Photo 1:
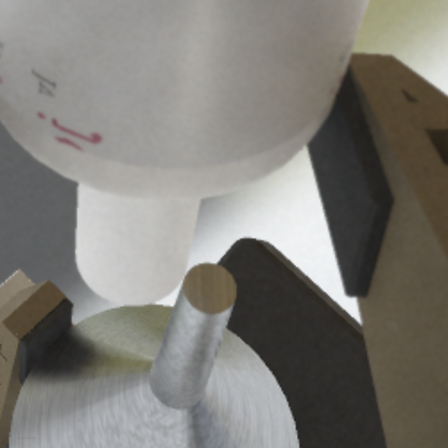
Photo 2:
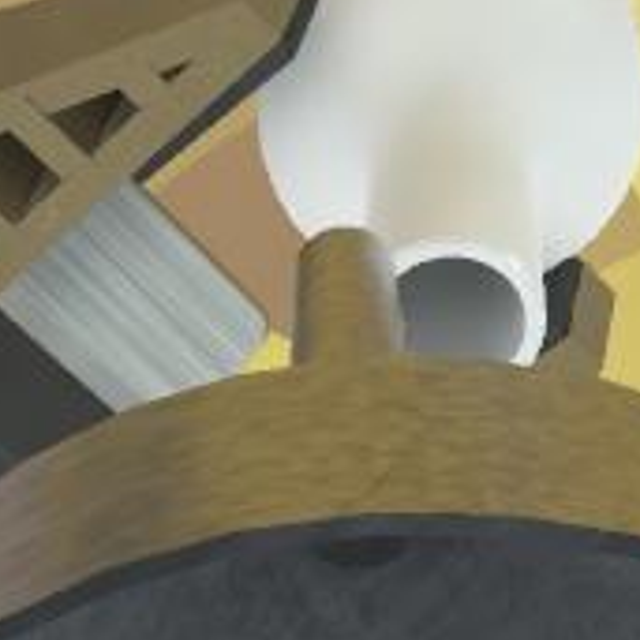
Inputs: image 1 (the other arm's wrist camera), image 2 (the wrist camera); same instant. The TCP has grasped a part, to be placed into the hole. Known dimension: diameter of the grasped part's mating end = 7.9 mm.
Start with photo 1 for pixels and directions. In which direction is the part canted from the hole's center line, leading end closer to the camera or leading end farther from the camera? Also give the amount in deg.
Closer, 3.8°

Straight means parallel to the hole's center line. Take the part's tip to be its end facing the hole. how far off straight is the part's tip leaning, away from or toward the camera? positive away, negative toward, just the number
-3.8°

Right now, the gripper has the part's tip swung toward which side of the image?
Right

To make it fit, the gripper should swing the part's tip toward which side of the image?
Left
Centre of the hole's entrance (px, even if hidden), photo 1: [131, 255]
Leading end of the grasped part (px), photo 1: [209, 288]
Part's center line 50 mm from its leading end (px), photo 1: [160, 427]
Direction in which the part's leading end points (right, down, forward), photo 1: [0.07, -0.65, -0.75]
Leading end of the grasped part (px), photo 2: [344, 272]
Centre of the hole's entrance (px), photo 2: [450, 324]
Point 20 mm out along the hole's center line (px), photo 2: [449, 484]
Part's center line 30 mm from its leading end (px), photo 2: [361, 521]
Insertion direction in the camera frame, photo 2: [0.10, -0.57, 0.81]
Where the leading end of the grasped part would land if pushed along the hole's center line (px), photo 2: [348, 233]
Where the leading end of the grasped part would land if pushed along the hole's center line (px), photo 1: [215, 262]

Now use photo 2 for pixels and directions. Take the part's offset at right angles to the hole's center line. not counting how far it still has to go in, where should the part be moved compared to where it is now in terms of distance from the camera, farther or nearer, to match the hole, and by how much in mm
farther, 6.4 mm

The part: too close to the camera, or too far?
Too close
